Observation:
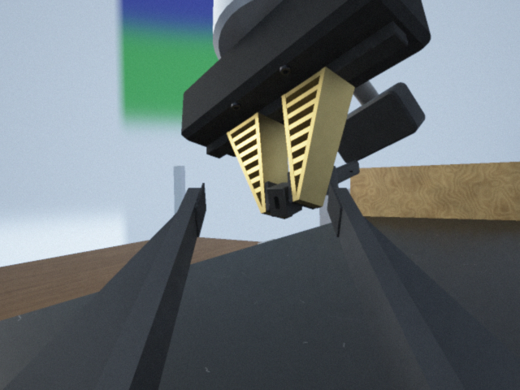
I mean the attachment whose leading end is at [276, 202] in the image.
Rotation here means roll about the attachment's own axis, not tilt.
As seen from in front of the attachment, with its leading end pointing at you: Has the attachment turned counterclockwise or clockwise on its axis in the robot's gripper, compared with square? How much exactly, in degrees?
Clockwise, 17°

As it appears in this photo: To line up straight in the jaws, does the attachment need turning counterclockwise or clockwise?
Counterclockwise

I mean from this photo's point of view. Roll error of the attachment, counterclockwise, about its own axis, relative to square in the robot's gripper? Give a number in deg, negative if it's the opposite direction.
-17

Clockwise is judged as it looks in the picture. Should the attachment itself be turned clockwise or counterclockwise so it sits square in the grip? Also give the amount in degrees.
Counterclockwise, 17°
